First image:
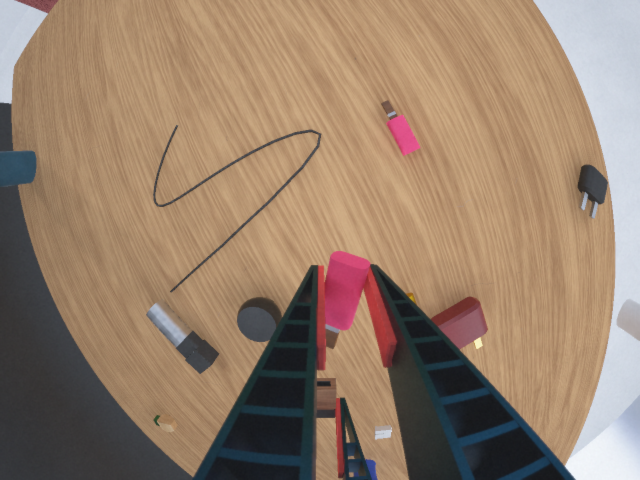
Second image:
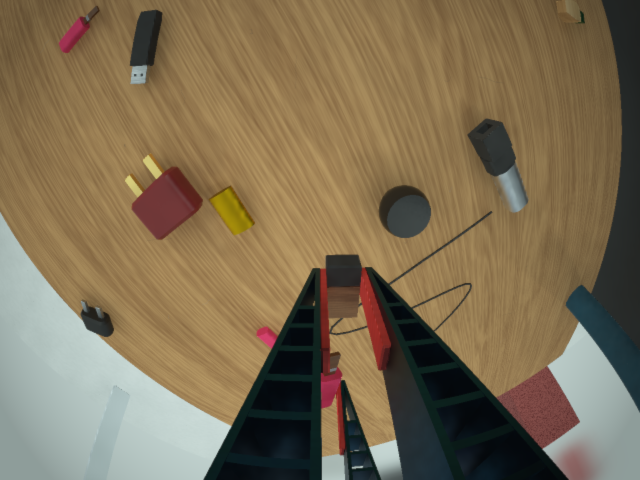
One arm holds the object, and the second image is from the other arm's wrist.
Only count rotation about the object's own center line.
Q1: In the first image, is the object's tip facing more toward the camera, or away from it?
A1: away
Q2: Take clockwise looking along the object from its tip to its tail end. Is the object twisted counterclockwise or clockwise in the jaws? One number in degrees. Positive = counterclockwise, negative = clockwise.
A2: 24
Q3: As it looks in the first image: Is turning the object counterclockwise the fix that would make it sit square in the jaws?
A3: yes
